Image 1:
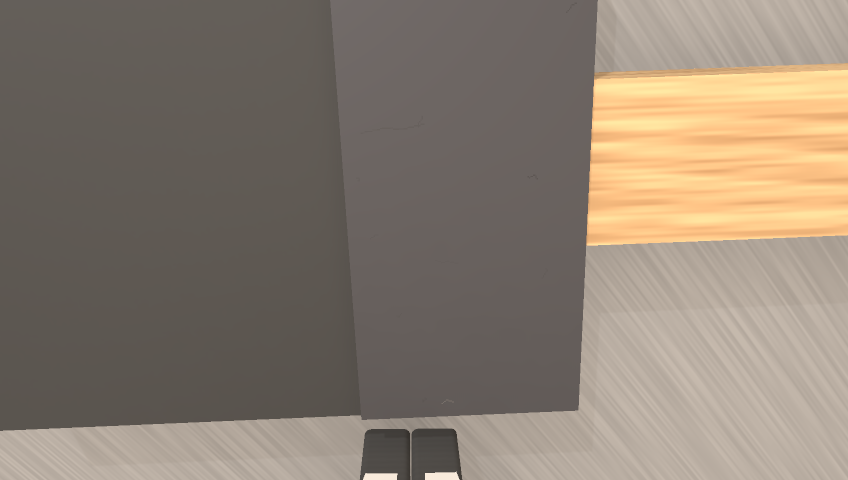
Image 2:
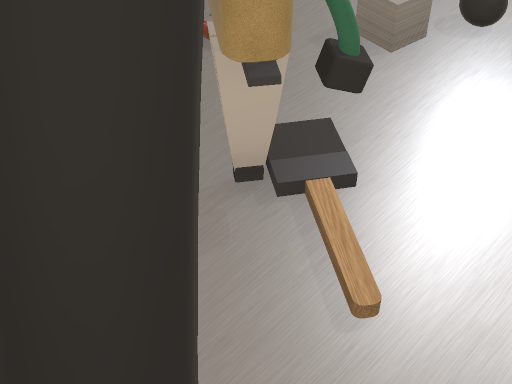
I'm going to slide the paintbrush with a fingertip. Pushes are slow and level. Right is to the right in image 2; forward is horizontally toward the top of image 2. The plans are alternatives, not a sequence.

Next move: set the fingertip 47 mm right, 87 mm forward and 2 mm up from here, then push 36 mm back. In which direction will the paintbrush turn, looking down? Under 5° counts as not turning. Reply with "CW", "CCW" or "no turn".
no turn

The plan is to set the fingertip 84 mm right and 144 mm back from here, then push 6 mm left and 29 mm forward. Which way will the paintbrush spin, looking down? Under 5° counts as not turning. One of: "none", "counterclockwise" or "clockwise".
none

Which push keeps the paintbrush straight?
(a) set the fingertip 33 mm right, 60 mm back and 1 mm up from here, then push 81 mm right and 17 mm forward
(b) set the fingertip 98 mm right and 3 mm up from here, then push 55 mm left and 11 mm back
(b)

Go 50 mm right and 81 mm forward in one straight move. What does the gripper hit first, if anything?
The paintbrush

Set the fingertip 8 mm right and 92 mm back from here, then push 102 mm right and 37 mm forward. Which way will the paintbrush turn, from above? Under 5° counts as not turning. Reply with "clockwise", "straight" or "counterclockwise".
counterclockwise

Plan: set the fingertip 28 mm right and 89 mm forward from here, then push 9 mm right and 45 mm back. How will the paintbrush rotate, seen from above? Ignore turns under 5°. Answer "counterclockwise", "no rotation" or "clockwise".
no rotation

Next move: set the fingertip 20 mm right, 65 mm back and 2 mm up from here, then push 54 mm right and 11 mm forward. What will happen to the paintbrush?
It slides, and turns counterclockwise by about 20° (seen from above).

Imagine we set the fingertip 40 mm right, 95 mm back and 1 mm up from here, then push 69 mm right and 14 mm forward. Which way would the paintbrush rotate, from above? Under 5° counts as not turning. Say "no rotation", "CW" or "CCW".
CCW

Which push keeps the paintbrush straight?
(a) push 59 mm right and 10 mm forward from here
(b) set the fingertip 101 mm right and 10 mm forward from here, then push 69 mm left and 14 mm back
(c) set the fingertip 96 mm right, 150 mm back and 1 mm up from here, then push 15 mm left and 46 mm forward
(c)
